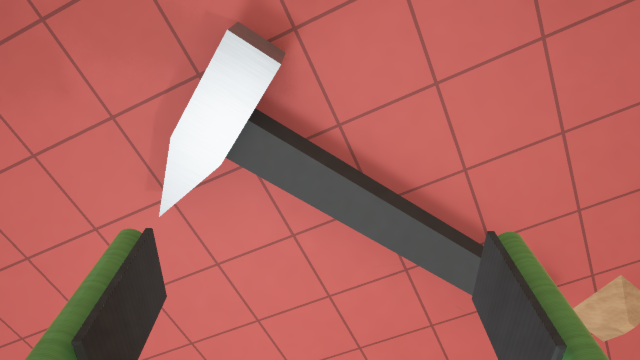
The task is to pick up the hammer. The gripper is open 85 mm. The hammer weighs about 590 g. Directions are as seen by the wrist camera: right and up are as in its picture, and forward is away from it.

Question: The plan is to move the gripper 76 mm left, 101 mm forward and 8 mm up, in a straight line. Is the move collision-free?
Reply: Yes
